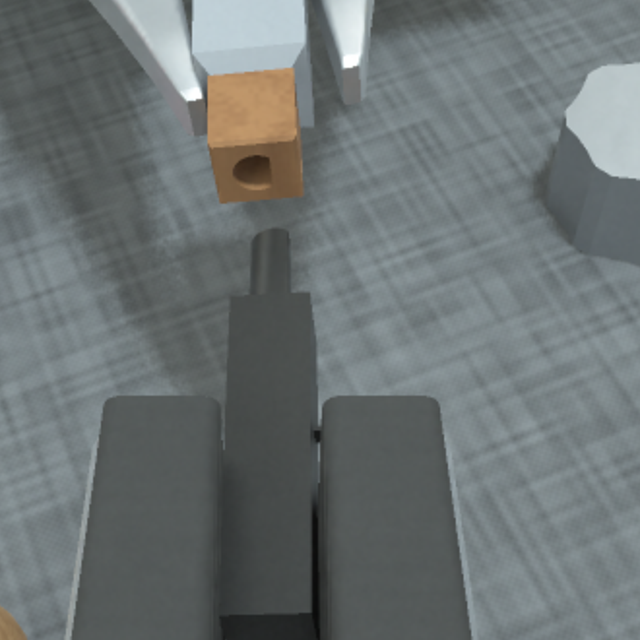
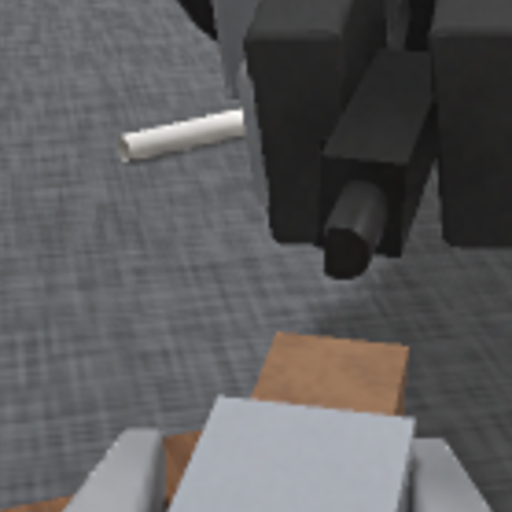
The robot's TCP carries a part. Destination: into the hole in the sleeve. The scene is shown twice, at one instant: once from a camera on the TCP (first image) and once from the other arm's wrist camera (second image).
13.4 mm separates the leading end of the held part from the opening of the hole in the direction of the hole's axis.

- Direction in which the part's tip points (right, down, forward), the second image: [-0.21, 0.39, -0.90]
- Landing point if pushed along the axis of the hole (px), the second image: [312, 335]
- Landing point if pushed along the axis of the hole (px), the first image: [273, 140]
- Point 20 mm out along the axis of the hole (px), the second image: [376, 270]
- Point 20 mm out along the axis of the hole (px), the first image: [260, 329]
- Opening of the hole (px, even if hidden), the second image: [340, 393]
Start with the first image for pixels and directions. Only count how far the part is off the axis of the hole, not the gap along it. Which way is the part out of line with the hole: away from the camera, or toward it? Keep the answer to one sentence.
It is out of line toward the camera.
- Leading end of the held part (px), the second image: [340, 253]
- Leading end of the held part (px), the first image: [276, 243]
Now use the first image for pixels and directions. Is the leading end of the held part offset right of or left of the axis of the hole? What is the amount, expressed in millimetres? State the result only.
2 mm right
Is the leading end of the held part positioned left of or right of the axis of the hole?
Right
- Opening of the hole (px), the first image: [256, 173]
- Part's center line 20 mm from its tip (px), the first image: [273, 425]
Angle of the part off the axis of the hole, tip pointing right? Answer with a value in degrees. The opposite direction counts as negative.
2.0
